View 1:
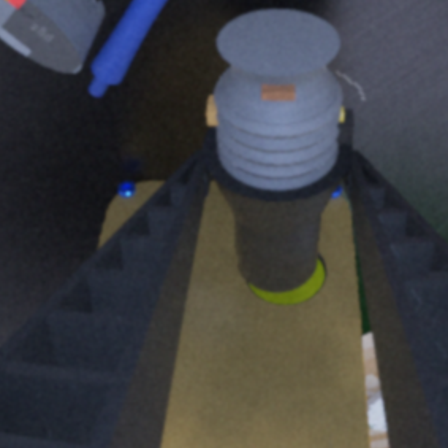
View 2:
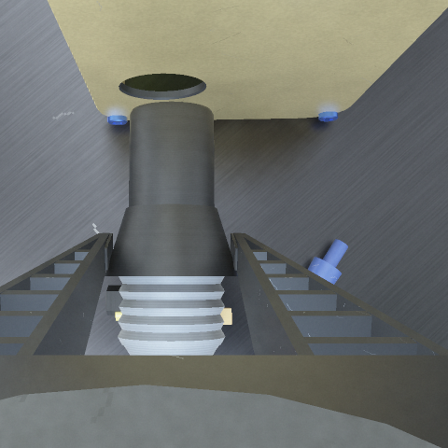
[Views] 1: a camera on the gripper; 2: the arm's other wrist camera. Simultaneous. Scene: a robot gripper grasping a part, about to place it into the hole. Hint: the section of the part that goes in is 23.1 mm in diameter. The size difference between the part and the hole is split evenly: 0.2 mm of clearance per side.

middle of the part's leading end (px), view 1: (276, 261)
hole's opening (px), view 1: (285, 270)
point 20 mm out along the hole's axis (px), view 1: (285, 228)
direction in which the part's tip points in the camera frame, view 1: [0.00, 0.80, 0.60]
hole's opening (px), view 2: (162, 87)
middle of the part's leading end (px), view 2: (171, 112)
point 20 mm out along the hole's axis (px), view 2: (163, 157)
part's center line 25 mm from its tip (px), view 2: (171, 202)
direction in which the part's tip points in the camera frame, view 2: [0.00, -0.99, 0.13]
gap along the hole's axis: 8 mm
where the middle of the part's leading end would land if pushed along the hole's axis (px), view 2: (171, 84)
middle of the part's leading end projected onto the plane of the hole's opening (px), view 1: (277, 276)
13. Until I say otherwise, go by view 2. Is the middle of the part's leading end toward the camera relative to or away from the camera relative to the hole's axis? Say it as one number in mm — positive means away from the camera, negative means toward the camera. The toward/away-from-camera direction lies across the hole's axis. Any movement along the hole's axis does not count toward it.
-2
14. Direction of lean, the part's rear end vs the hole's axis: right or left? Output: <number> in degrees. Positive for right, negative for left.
-1
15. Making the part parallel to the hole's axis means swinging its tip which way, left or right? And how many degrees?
1° left
